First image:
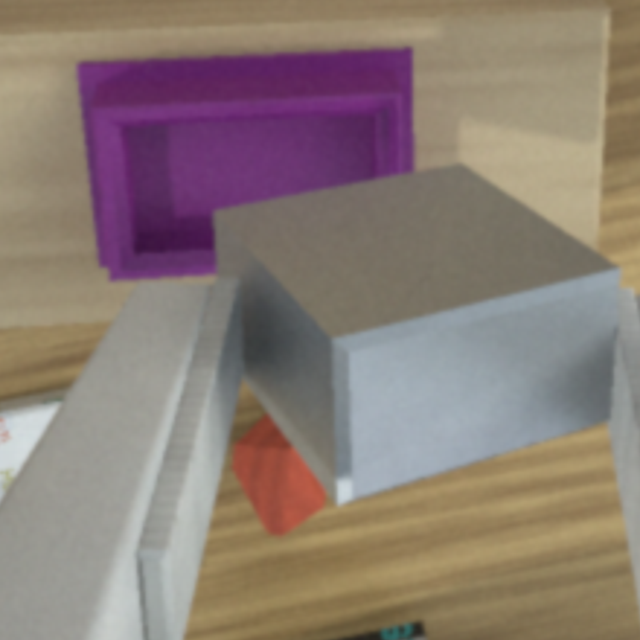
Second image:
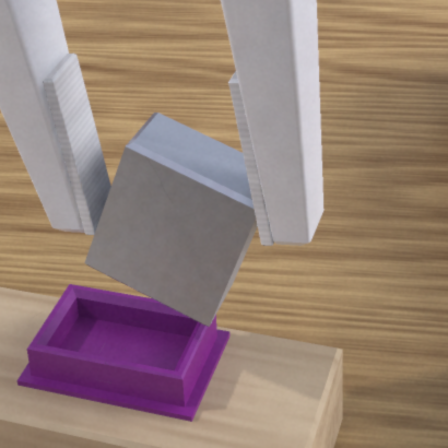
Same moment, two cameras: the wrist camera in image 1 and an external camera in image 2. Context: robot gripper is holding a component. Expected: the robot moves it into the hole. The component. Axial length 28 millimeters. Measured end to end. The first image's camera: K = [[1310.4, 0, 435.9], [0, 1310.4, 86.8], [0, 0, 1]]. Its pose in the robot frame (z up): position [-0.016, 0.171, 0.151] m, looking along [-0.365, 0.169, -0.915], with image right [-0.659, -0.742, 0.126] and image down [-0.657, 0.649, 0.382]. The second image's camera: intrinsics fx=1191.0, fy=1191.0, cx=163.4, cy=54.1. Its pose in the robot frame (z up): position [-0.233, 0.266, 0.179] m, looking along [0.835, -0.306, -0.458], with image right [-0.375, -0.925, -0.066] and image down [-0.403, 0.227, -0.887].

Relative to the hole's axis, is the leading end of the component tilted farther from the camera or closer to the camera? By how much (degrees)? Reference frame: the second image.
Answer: farther, 4°
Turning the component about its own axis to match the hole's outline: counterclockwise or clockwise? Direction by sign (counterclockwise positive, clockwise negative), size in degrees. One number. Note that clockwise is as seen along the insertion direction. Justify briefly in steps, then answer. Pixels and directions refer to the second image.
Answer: Across its leading end, its midline runs from (102, 249) to (215, 306)
Matched to the hole, that would run from (101, 250) to (215, 305)
So it's rolled about 1° clockwise
Final answer: 1
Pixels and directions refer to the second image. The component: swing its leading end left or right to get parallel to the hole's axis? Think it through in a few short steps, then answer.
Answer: Leading end at (158, 277)
20 mm back along its center line: (191, 193)
If it were straight, that would be at (150, 187)
The difference has a component of 39.6 px right
At about 5.65 px/mm, that's 39.6 / 5.65 = 7.0 mm
Its back end leans asin(7.0 / 20) = 20° that way, so its leading end points left
Final answer: right
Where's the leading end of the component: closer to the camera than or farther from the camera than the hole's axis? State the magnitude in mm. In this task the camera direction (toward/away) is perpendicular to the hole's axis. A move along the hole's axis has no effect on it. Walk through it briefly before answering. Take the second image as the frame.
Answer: The second image: leading end at (158, 277), hole at (122, 327)
The first image: leading end at (341, 250), hole at (253, 190)
Let g be the gap along the axis, d the offset away from the second image's camera, and s the offset to the right in the second image
s ≈ 7.6 mm
In the second image it looks 8.2 mm out along the axis: 0.77 g + 0.64 d - 0.01 s = 8.2
In the first image it looks 5.8 mm out along the axis: 0.45 g - 0.79 d - 0.41 s = 5.8
Solving: g = 13.7 mm, d = -3.5 mm
Final answer: closer, 3.5 mm
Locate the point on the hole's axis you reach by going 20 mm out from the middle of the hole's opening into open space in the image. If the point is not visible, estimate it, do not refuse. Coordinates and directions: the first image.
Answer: (252, 291)
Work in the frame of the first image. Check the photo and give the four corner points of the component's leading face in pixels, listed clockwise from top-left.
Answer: (220, 214), (449, 170), (449, 283), (227, 335)
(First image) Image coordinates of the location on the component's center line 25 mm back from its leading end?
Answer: (467, 368)
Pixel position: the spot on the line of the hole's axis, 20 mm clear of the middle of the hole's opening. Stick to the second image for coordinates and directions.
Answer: (113, 242)
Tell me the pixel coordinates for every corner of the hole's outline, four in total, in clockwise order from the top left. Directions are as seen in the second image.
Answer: (75, 292), (198, 314), (173, 365), (45, 340)
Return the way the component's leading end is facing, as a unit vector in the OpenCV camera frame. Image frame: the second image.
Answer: [-0.29, 0.83, 0.48]
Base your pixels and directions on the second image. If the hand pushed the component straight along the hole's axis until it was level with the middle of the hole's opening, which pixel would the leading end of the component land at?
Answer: (163, 335)
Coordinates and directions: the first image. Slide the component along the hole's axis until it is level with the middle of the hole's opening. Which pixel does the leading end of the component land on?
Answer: (333, 186)
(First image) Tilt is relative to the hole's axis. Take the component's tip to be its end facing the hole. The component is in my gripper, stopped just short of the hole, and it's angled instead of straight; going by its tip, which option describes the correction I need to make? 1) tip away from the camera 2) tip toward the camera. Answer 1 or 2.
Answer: 2
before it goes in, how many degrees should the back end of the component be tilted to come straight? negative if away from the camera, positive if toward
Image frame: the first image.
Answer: -5°
